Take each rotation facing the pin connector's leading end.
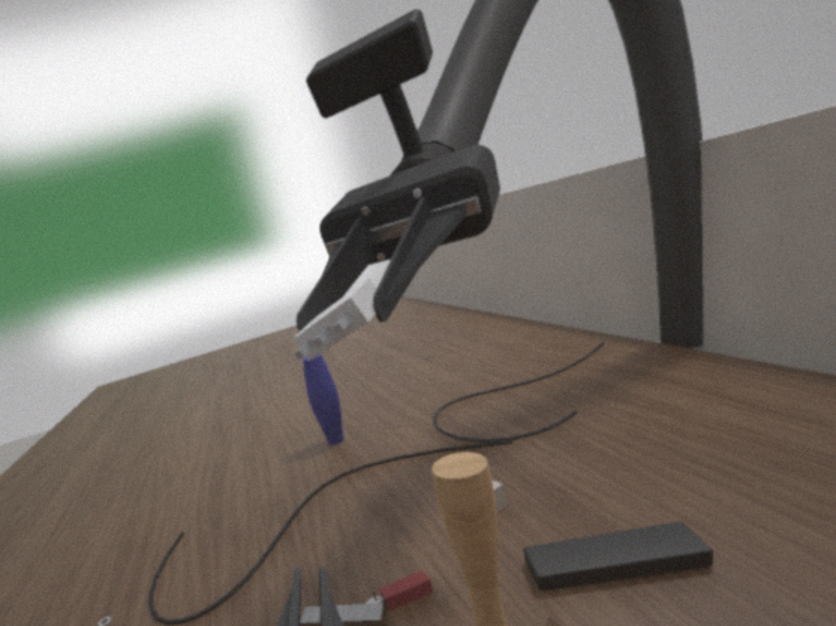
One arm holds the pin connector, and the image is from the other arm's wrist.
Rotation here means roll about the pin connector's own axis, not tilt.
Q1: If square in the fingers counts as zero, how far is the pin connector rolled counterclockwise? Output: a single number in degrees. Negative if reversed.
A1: +20.3
